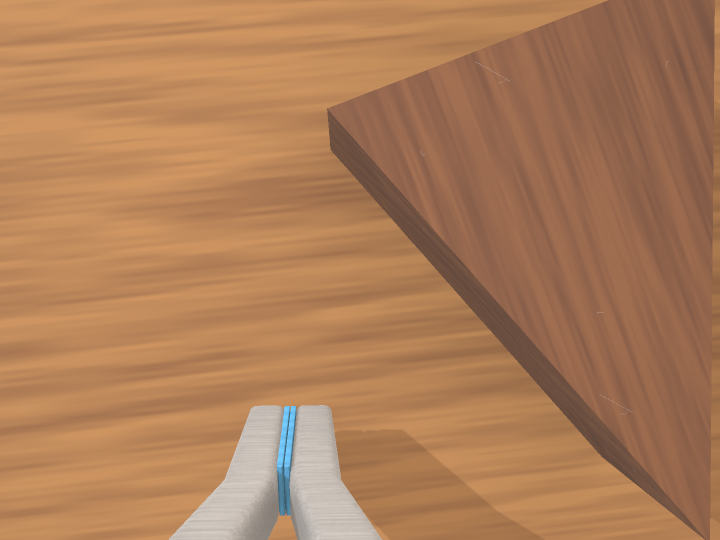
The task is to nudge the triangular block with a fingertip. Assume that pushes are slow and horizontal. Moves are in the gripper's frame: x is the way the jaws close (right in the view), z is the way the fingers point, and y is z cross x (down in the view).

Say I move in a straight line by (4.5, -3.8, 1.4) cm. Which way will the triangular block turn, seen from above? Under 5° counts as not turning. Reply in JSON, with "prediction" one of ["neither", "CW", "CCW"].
{"prediction": "neither"}
